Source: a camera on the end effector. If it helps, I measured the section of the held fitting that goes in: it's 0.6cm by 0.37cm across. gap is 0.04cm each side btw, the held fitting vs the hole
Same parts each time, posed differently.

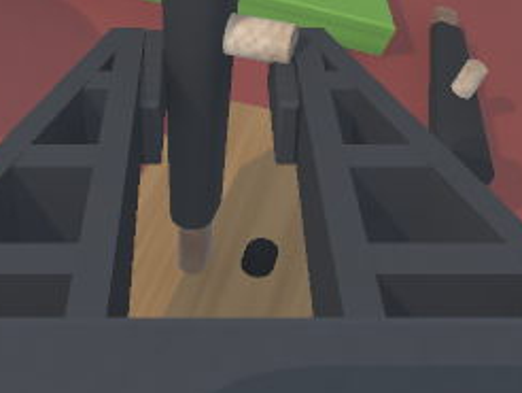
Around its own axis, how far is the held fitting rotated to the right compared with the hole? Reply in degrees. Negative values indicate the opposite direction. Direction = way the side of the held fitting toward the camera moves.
0

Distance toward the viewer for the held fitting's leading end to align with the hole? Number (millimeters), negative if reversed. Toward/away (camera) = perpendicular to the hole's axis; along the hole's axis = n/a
-1.8

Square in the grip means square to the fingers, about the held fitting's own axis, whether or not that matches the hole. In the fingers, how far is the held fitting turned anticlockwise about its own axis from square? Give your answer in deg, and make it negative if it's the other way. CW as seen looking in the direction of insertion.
-19
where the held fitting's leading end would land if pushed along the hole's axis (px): (195, 266)
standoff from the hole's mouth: 1.5 mm

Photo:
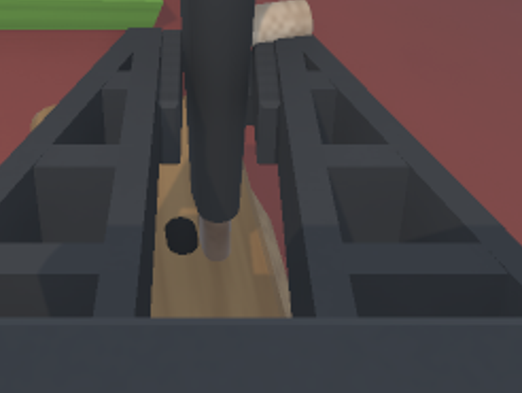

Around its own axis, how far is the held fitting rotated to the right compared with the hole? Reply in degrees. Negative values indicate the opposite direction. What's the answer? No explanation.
5

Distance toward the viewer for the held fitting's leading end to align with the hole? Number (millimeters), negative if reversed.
-3.7

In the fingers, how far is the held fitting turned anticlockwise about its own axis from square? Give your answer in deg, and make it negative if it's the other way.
14
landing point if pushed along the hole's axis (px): (213, 258)
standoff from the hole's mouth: 2.5 mm

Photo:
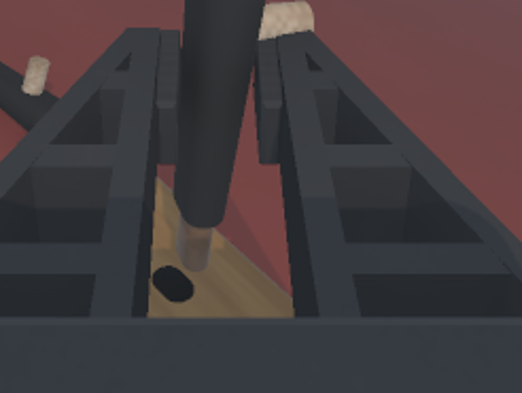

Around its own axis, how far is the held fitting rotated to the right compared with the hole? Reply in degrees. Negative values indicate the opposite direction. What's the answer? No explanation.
-21

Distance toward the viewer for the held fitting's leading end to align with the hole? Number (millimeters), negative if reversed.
-1.7

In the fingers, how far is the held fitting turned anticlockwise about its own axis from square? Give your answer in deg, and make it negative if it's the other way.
20
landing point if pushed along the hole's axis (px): (191, 294)
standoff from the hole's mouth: 7.2 mm

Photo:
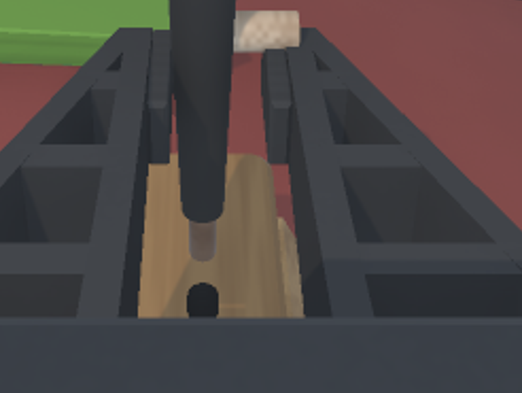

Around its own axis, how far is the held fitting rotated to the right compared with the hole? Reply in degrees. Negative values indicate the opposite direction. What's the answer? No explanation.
0

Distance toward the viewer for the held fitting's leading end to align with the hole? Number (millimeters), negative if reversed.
0.0

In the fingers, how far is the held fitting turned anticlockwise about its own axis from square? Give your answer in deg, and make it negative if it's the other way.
0
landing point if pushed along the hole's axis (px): (202, 302)
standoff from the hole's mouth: 11.4 mm

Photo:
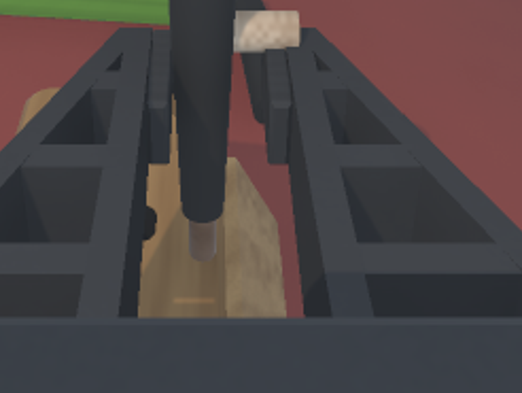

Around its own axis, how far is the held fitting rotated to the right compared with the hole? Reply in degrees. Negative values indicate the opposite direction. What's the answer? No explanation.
0

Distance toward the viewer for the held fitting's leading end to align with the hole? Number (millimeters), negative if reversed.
-5.2

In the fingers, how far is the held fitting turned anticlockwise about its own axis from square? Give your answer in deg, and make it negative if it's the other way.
0
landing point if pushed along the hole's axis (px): (202, 249)
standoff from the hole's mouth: 0.8 mm

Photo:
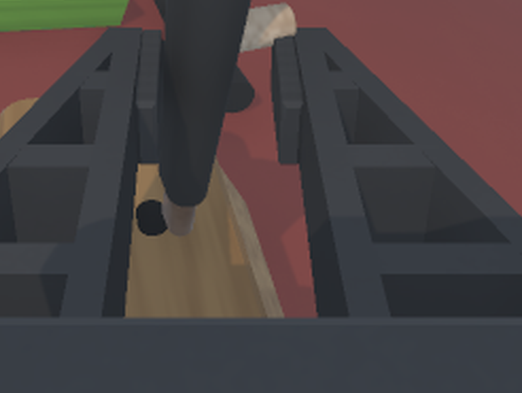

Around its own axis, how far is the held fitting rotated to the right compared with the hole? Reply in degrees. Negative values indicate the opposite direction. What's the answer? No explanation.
8

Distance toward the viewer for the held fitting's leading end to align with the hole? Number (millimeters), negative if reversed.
-1.1

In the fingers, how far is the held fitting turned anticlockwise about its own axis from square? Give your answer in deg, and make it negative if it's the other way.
20
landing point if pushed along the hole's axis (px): (177, 222)
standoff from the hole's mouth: 0.7 mm

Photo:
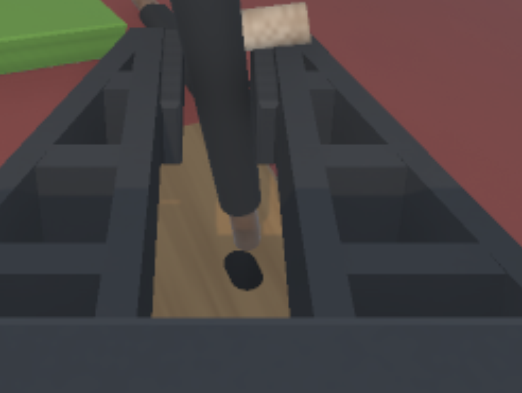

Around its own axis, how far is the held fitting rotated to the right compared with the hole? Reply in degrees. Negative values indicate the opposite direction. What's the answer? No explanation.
-19

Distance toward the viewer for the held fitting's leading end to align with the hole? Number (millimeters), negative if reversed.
3.8

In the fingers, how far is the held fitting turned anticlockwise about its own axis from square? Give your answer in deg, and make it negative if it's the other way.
1
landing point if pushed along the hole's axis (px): (246, 248)
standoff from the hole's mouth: 2.8 mm

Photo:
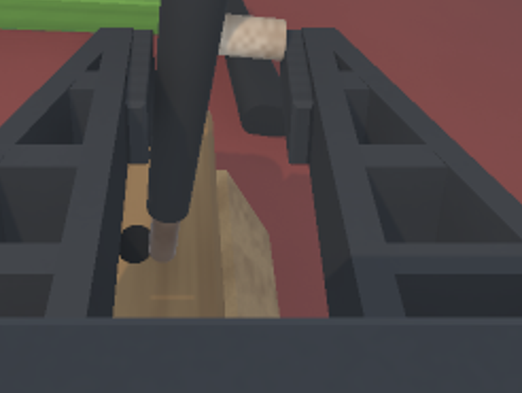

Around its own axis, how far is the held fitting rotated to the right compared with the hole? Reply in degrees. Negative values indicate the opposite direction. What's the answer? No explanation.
-2

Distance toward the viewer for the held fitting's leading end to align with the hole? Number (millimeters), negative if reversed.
-2.4

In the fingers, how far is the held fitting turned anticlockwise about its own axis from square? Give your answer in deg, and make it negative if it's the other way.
0
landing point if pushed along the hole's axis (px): (162, 255)
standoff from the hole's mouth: 1.9 mm
